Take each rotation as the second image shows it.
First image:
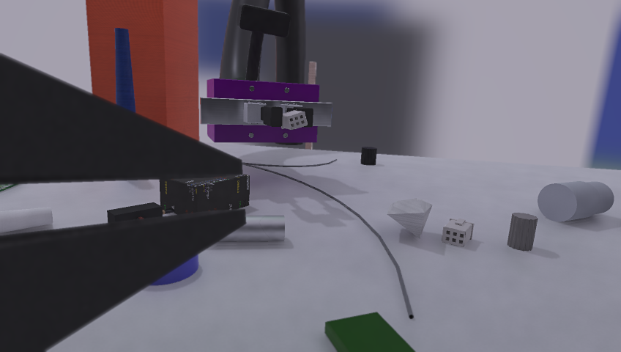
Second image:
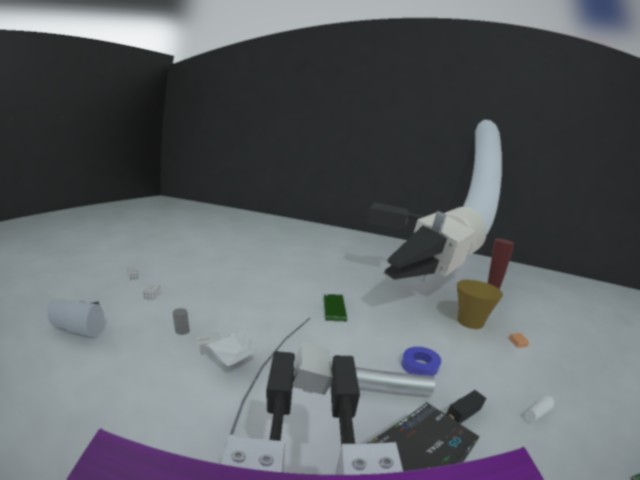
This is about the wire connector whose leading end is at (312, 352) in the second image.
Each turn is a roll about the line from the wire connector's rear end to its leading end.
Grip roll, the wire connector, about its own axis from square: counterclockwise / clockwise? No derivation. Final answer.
Clockwise

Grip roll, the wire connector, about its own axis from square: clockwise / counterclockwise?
Clockwise
